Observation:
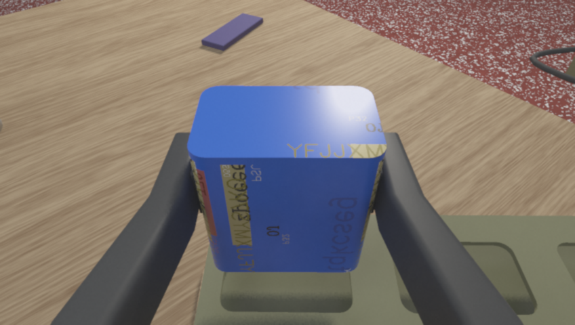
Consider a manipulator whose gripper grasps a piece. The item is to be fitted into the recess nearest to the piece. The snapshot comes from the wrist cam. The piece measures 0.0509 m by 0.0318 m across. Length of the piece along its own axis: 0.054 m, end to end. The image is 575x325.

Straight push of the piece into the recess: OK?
No. Move the piece 2.4 mm nearer to the camera. Then guide it straight in.

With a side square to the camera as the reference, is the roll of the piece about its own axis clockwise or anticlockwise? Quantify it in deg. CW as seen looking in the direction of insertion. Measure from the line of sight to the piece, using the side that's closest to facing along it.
0°
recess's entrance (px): [286, 273]
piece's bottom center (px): [286, 234]
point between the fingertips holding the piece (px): [286, 153]
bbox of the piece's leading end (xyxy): [211, 201, 360, 272]
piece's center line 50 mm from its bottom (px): [286, 129]
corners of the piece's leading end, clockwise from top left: [222, 201], [350, 201], [360, 272], [211, 272]
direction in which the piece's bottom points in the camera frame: [0.00, 0.71, 0.70]
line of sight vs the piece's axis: 36°

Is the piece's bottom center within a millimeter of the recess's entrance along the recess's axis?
no
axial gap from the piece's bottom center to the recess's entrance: 23.9 mm
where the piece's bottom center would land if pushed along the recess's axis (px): [287, 268]
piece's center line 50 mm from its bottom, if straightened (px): [283, 128]
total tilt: 1°
